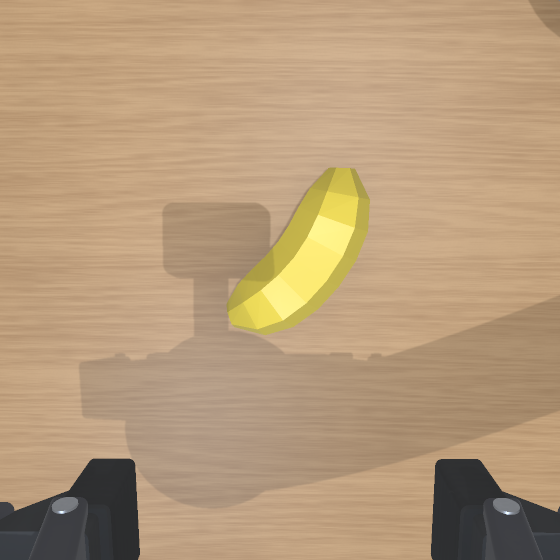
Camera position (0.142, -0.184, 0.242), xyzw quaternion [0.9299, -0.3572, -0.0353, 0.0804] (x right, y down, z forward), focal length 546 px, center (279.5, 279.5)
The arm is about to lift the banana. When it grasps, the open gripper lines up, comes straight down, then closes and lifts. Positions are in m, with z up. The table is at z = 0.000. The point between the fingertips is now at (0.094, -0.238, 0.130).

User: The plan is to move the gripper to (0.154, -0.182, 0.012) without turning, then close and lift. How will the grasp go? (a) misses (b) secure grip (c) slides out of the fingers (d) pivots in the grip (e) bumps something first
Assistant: c

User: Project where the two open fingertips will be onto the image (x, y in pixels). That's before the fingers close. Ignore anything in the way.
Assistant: (222, 158) and (383, 158)

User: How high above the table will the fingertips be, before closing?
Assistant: 0.012 m

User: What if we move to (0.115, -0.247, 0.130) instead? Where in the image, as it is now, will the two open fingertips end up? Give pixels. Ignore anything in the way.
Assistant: (234, 479) and (531, 479)

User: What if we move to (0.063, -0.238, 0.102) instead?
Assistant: (86, 517) and (321, 517)

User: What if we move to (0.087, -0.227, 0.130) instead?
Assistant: (81, 493) and (376, 494)

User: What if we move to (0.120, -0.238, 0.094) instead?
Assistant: (237, 378) and (471, 378)

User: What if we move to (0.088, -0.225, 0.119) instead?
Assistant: (95, 461) and (368, 462)

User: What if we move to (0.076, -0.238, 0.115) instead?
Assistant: (102, 518) and (361, 518)

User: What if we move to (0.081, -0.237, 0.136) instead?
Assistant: (86, 558) and (392, 558)
